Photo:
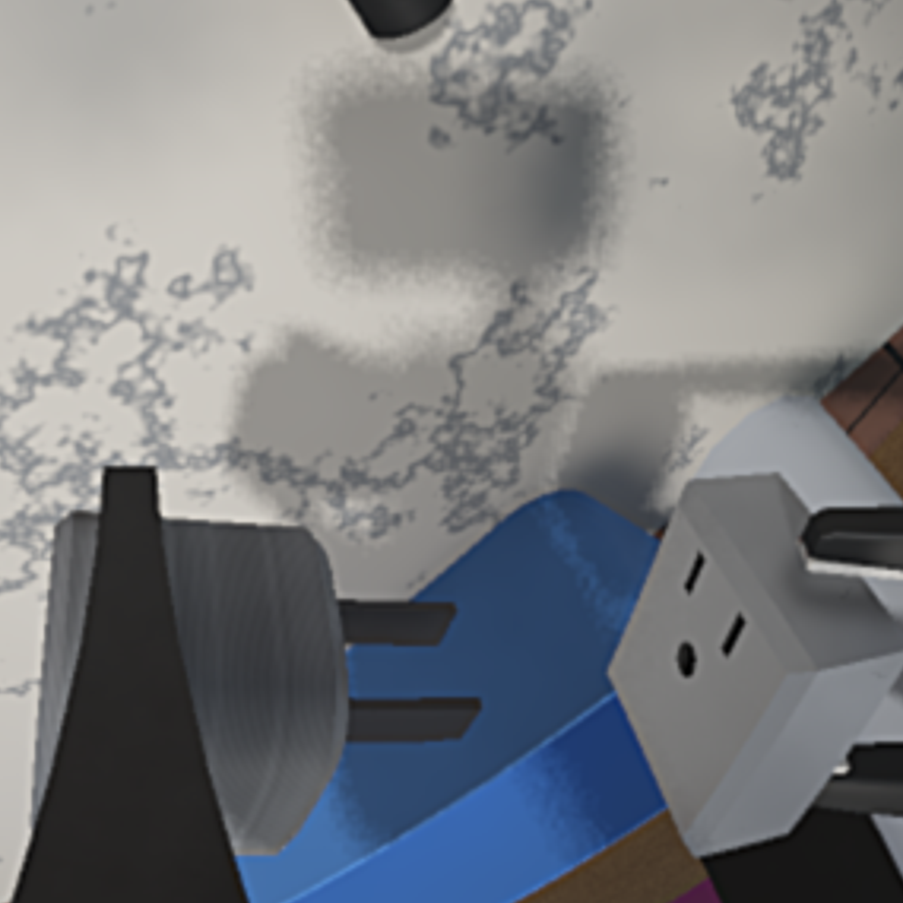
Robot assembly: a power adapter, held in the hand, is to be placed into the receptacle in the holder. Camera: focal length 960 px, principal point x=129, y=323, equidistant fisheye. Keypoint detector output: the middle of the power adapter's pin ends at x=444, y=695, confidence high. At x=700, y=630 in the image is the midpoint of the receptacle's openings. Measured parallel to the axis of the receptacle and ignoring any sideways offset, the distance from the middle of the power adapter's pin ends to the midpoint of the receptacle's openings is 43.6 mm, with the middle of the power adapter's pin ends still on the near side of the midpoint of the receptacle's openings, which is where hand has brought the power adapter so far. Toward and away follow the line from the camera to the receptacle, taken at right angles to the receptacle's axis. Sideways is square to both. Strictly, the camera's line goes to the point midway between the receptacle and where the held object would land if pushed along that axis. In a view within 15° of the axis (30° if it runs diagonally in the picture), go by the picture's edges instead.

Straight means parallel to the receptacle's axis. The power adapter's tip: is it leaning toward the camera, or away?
away
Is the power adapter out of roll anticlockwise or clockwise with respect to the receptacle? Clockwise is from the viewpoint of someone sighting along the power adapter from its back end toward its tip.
clockwise
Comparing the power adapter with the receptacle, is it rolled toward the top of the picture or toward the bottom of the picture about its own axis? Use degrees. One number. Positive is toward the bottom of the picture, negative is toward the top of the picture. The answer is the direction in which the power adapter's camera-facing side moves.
8
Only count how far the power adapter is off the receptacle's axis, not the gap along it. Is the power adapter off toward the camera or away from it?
toward
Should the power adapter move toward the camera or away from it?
away
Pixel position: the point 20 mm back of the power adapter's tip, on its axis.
x=272, y=694
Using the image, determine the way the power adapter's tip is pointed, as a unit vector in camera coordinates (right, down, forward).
[0.99, 0.09, 0.05]
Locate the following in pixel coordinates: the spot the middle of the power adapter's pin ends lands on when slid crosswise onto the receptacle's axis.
x=410, y=661
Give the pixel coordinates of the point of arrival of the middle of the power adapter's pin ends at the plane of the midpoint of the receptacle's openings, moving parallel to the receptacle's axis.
x=756, y=654
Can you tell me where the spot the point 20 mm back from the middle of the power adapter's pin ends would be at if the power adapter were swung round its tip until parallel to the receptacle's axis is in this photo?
x=269, y=706
